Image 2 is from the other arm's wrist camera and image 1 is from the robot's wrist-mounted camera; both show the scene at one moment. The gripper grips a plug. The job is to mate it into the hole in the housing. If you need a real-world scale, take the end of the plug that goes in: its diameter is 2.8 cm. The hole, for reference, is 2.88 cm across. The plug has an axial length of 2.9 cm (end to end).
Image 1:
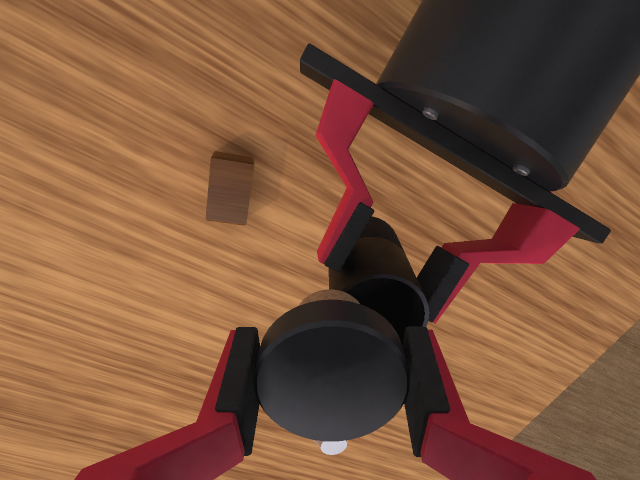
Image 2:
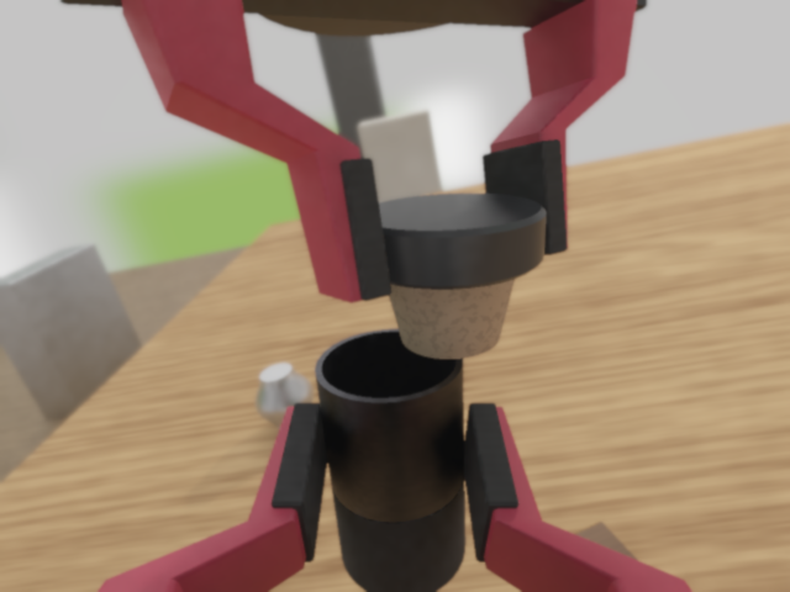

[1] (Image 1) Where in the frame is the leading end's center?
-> (329, 319)

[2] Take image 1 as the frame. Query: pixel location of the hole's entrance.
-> (379, 317)

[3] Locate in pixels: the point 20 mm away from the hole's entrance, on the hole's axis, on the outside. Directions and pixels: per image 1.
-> (389, 360)

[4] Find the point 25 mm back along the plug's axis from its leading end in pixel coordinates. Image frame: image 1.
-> (331, 376)

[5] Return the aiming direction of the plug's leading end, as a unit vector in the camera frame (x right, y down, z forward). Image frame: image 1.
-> [0.00, -0.40, 0.92]

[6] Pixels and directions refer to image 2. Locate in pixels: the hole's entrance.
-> (388, 360)

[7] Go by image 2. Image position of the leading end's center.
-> (450, 335)

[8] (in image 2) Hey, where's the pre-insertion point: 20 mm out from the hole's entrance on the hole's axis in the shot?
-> (381, 272)

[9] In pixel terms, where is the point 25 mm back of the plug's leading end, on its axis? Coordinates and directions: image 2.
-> (447, 227)

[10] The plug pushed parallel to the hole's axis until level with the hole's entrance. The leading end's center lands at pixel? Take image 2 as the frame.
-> (450, 340)

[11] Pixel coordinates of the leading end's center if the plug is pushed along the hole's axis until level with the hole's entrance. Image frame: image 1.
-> (329, 317)

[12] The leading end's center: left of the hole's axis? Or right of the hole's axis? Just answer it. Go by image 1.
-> Left

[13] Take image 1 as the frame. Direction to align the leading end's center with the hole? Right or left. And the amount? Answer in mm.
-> Right, 15.8 mm

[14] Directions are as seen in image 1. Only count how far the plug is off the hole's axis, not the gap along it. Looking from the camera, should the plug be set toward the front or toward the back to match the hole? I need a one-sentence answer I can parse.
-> It should be set toward the back.

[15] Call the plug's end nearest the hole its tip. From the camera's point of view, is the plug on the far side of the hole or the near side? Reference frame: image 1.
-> The near side

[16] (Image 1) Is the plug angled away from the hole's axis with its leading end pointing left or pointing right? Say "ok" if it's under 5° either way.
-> ok
